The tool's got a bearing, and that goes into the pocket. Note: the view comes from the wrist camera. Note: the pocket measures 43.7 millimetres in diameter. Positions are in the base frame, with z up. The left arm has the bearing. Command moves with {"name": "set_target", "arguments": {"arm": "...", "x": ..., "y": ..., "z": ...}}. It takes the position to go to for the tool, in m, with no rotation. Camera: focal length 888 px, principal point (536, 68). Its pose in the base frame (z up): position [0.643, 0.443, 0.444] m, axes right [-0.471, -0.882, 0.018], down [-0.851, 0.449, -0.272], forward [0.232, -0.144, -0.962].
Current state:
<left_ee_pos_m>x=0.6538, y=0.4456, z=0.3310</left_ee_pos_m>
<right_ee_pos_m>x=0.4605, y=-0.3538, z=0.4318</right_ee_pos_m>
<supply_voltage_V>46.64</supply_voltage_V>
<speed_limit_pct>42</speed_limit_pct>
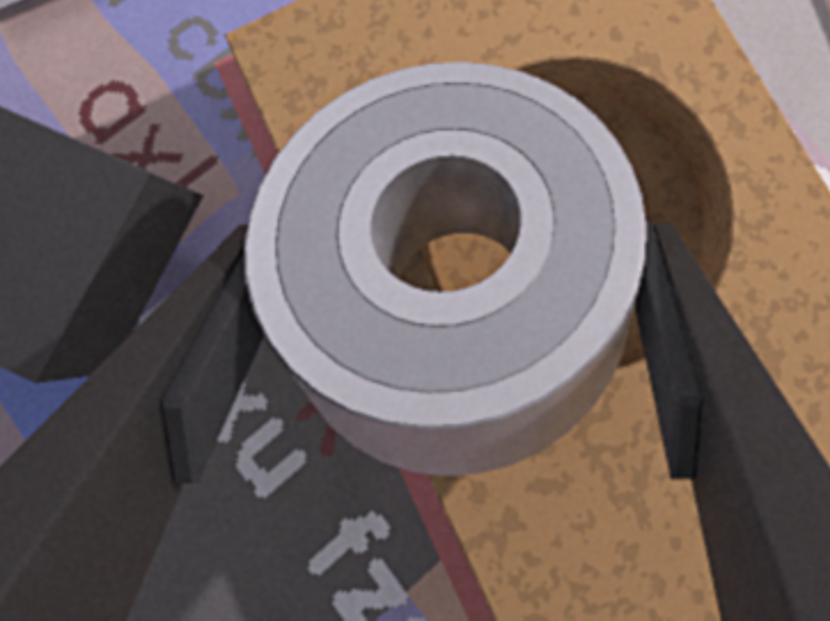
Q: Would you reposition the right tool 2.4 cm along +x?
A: {"name": "set_target", "arguments": {"arm": "right", "x": 0.4845, "y": -0.3538, "z": 0.4318}}
